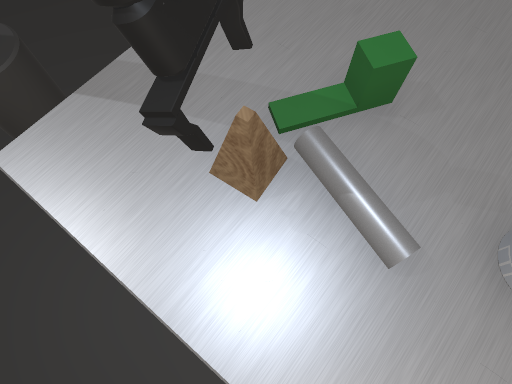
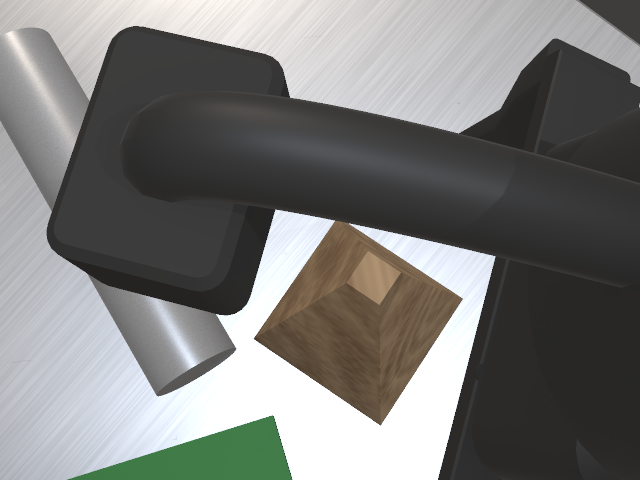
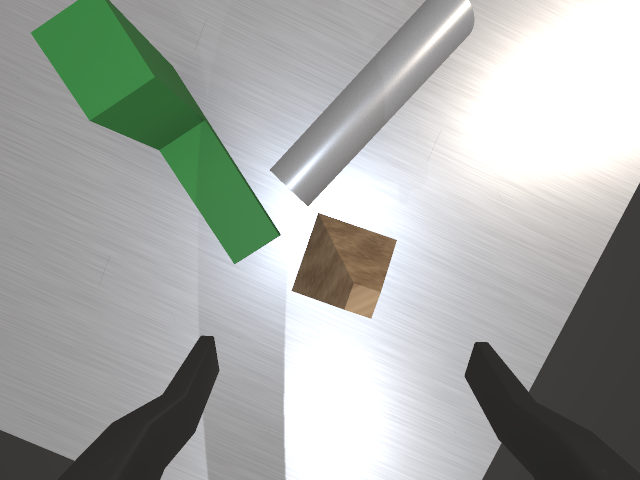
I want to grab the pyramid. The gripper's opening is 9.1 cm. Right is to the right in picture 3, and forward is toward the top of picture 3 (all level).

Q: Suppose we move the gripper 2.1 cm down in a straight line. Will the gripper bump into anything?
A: No
